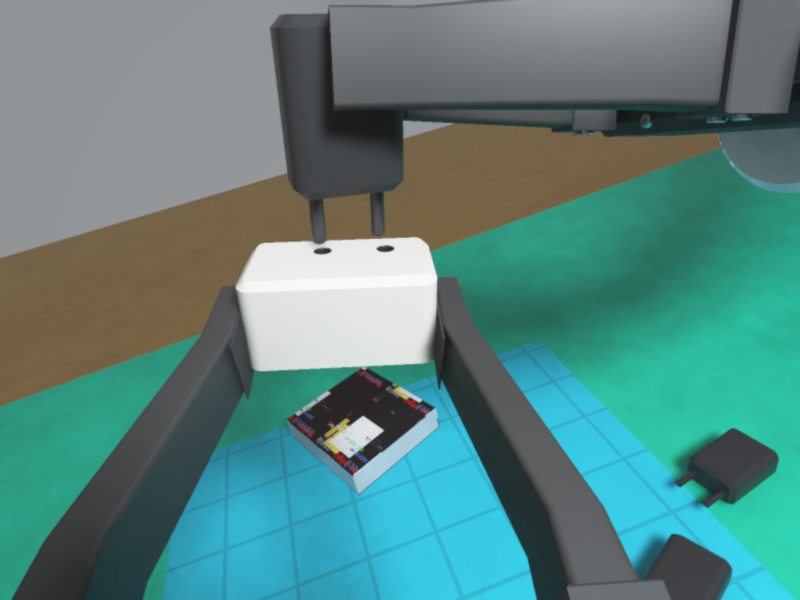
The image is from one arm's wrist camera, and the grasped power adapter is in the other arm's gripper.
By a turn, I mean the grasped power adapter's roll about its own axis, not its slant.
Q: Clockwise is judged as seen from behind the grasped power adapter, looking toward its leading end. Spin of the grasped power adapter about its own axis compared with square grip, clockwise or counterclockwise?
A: counterclockwise
